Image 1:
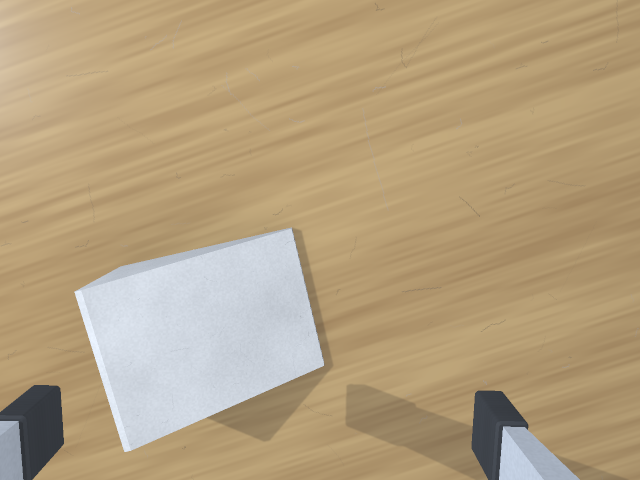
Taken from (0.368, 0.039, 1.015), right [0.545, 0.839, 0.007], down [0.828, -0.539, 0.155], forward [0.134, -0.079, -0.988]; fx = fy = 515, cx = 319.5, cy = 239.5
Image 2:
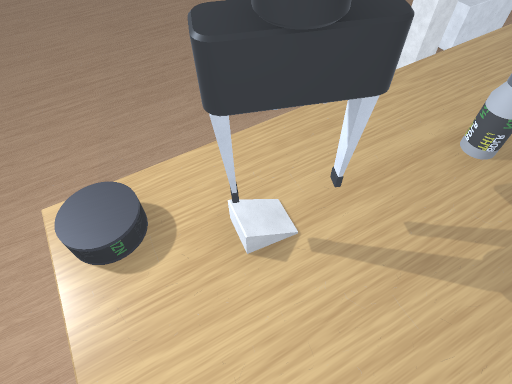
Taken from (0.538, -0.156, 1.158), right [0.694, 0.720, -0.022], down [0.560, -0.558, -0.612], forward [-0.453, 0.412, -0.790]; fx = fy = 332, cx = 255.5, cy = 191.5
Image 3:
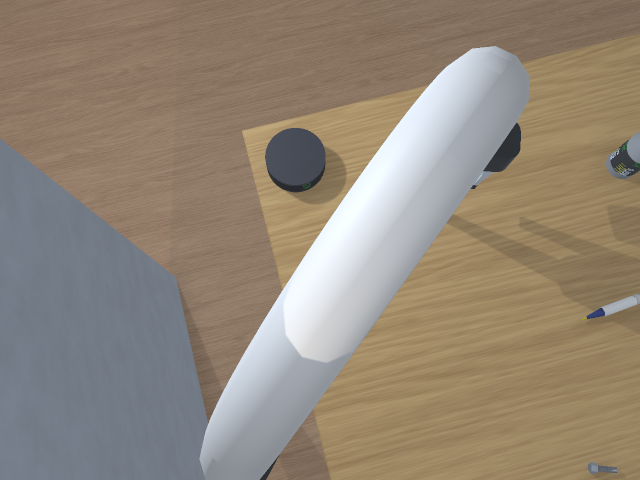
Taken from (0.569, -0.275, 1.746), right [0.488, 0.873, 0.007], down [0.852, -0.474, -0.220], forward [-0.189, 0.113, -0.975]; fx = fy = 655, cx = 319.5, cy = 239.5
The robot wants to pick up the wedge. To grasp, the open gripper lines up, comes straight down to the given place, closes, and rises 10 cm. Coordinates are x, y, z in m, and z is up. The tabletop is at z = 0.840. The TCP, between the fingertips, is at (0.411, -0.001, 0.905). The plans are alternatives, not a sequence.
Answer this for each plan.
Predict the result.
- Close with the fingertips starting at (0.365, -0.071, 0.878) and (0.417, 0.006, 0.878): The fingers miss it, and close on air.
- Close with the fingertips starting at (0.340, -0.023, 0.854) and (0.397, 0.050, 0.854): The fingers miss it, and close on air.
